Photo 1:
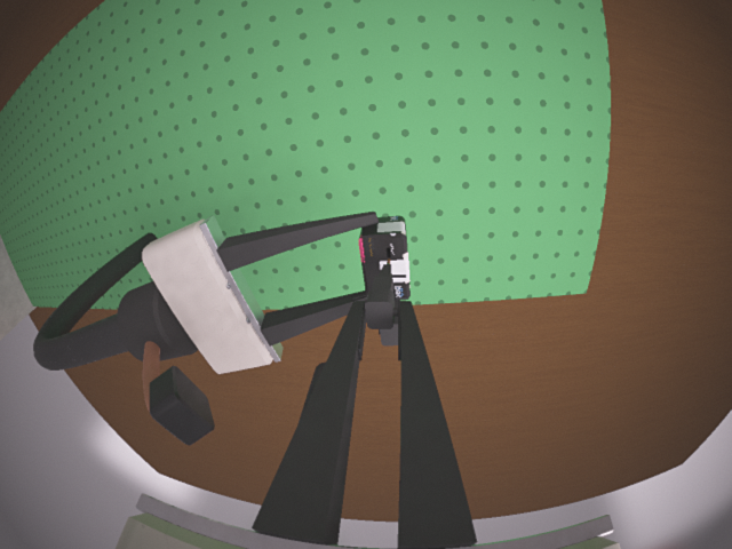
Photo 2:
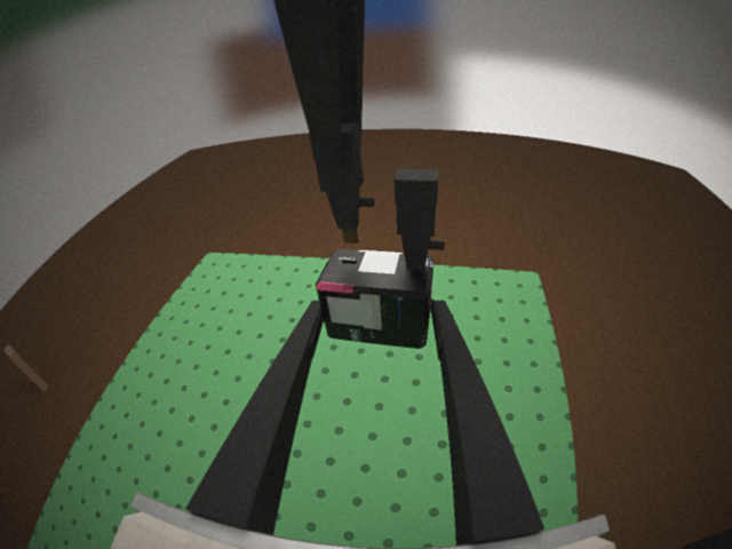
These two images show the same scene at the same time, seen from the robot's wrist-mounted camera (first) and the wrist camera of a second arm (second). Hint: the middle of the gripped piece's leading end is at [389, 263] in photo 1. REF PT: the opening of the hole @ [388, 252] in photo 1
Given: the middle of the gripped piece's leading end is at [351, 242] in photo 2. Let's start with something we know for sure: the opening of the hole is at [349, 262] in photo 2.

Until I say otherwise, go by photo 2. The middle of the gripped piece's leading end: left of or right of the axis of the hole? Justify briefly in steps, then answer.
Tip at [351, 242], hole at [349, 262]
Gap along the axis ≈ 11.0 mm
Pushed straight in, it lands at [353, 261]
Its miss has a component of 4.1 px right
Scale that way ≈ 2.13 px/mm
Offset = 4.1 / 2.13 = 1.9 mm
=> right
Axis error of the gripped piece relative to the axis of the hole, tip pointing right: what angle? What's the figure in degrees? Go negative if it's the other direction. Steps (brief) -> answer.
Tip at [351, 242]
30 mm back along its center line: [341, 181]
If it were straight, that would be at [343, 179]
The difference has a component of 2.0 px left
At about 2.5 px/mm, that's 2.0 / 2.5 = 0.8 mm
Its tail end leans asin(0.8 / 30) = 2° that way, so its tip points right
=> +2
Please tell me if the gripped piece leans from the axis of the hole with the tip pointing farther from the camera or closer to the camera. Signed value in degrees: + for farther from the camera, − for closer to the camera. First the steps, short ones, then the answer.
Tip at [351, 242]
30 mm back along its center line: [341, 181]
If it were straight, that would be at [343, 179]
The difference has a component of 1.8 px closer to the camera
At about 0.86 px/mm, that's 1.8 / 0.86 = 2.1 mm
Its tail end leans asin(2.1 / 30) = 4° that way, so its tip points farther from the camera
=> +4
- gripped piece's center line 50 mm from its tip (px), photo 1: [379, 312]
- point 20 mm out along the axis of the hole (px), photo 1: [387, 268]
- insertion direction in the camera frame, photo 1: [0.08, -0.50, 0.86]
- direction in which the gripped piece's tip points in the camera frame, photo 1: [0.15, -0.50, 0.85]
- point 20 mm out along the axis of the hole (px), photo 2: [344, 224]
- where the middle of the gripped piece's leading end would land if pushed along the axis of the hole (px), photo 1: [389, 255]
